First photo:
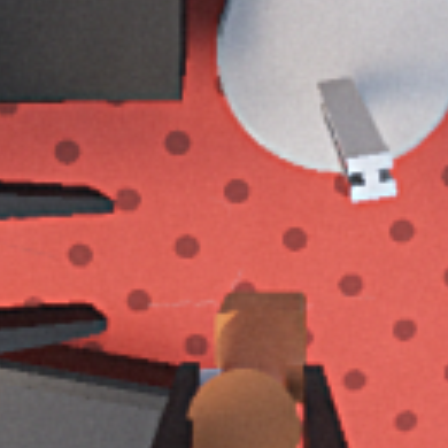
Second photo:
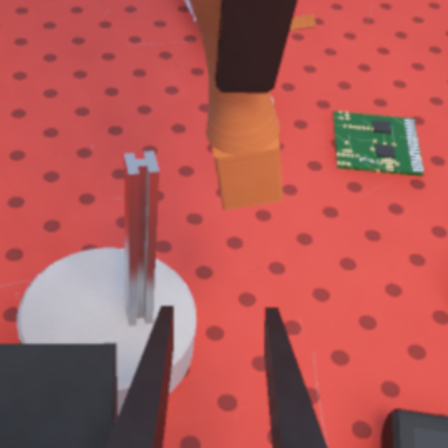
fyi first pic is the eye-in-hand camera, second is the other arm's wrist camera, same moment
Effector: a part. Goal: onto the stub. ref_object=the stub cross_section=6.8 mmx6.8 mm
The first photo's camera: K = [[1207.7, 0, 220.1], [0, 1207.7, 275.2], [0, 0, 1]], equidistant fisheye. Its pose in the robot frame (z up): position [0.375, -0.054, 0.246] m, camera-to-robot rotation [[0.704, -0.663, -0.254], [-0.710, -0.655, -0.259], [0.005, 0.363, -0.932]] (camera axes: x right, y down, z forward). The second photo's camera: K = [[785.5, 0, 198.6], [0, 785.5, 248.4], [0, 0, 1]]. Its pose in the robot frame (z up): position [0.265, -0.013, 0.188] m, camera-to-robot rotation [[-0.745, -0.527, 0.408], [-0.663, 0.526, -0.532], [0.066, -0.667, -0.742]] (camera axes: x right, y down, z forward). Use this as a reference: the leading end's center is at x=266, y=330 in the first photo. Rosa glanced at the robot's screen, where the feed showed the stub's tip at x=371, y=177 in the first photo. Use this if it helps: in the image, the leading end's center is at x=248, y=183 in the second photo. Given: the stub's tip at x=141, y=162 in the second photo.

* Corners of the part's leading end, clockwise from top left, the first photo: x=224, y=291, x=305, y=290, x=307, y=369, x=227, y=370
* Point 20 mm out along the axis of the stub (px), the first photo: x=389, y=218
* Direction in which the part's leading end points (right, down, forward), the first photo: [0.09, -0.17, 0.98]
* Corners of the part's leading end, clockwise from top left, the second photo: x=215, y=166, x=273, y=157, x=283, y=202, x=222, y=211
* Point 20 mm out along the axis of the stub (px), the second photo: x=142, y=88
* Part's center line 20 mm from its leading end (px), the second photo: x=240, y=112
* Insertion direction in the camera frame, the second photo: [-0.07, 0.67, 0.74]
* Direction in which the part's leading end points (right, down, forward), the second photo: [0.12, 0.58, 0.80]
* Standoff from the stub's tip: 9.1 mm
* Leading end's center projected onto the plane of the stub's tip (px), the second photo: x=243, y=215
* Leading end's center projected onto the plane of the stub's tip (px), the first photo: x=264, y=307
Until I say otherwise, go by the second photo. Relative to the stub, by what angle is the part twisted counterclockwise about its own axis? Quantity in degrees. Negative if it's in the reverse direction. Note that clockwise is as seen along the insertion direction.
-7
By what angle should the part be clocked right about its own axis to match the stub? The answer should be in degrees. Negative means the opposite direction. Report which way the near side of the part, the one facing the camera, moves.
7
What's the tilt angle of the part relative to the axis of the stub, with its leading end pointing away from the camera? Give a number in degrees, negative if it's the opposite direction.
7
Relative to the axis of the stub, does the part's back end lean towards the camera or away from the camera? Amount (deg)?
Towards, 7°
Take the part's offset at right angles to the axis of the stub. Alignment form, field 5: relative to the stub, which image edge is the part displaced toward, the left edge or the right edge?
Right edge
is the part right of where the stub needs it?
yes
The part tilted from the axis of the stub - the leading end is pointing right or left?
Right
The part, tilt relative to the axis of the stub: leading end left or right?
Right
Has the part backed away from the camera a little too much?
No
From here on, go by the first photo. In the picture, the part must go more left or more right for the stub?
More right
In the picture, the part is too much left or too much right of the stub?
Too much left
